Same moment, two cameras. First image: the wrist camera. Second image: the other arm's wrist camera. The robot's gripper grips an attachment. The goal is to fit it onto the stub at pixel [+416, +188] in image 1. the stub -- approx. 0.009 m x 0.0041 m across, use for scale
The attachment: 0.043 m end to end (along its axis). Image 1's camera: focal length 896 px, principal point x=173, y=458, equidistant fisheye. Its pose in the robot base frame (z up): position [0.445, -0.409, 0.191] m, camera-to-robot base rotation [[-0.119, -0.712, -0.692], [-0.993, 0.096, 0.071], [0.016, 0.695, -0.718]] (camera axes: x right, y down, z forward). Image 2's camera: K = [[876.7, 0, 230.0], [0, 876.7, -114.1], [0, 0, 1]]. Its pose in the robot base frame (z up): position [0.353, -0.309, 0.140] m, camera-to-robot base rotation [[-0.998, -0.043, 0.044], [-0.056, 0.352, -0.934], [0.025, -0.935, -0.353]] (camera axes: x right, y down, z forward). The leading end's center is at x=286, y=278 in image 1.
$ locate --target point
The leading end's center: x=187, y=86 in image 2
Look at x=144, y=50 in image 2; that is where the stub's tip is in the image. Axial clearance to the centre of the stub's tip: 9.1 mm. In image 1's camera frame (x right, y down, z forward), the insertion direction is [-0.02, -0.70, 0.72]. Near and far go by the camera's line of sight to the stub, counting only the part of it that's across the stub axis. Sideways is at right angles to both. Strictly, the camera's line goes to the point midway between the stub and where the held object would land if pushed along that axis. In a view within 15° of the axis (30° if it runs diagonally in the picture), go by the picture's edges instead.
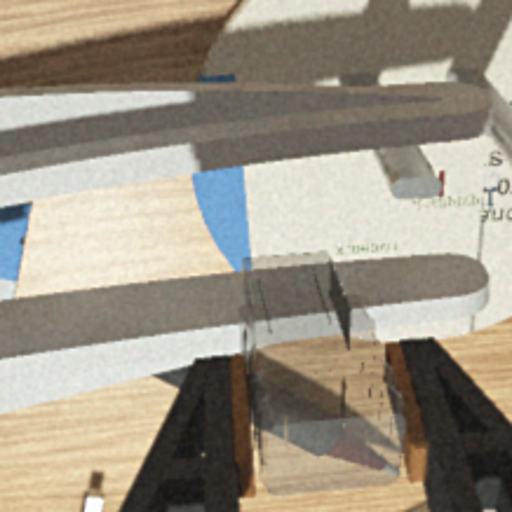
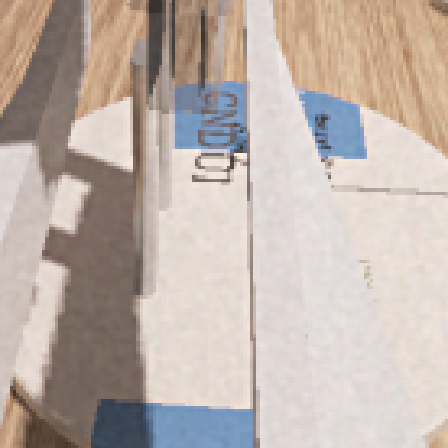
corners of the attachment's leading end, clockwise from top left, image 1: x=241, y=256, x=330, y=250, x=328, y=298, x=243, y=305
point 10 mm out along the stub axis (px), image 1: x=431, y=216
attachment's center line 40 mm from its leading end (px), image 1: x=331, y=441
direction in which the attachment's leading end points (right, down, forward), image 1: [-0.05, -0.69, 0.72]
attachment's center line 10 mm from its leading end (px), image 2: x=188, y=26
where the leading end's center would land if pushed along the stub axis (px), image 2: x=187, y=137
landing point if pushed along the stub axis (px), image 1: x=280, y=250
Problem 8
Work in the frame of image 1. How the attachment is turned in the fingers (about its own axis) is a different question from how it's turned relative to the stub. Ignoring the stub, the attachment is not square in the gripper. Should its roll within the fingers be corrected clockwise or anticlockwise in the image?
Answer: Anticlockwise
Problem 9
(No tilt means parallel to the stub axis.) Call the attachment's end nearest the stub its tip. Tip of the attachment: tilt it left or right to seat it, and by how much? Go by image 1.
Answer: Right by 2°
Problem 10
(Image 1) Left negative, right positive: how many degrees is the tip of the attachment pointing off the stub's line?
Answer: -2°
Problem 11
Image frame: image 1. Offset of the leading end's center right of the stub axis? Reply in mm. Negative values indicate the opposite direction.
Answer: -25.9
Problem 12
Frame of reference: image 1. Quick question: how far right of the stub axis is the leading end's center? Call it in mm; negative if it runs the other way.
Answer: -25.9
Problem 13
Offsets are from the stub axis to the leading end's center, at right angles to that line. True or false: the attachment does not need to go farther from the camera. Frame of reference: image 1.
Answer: True
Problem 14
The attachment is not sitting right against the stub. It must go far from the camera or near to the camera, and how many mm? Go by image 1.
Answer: Near to the camera, by 2.8 mm.
